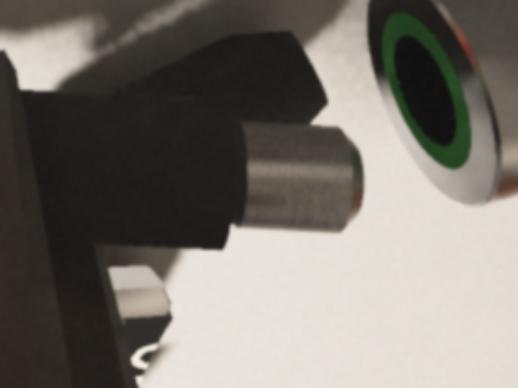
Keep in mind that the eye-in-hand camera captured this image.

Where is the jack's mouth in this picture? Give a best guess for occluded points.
(423, 90)
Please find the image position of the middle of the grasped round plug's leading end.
(352, 180)
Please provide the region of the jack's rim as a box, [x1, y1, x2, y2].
[394, 35, 457, 145]
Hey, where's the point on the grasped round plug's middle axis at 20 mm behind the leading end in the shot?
(165, 170)
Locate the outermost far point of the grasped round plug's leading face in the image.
(341, 182)
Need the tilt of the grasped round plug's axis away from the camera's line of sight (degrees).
73
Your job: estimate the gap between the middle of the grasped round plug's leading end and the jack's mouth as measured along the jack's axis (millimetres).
9.1
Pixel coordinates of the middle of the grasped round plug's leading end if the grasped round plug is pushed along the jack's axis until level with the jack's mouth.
(433, 155)
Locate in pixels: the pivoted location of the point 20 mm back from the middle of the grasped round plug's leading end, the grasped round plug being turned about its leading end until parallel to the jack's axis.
(174, 234)
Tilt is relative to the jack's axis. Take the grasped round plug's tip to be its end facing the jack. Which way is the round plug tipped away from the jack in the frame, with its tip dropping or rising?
dropping
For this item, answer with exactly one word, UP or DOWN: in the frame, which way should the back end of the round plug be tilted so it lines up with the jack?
DOWN
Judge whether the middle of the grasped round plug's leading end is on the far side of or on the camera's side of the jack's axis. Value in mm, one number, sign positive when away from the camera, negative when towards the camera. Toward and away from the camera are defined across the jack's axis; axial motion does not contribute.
4.3
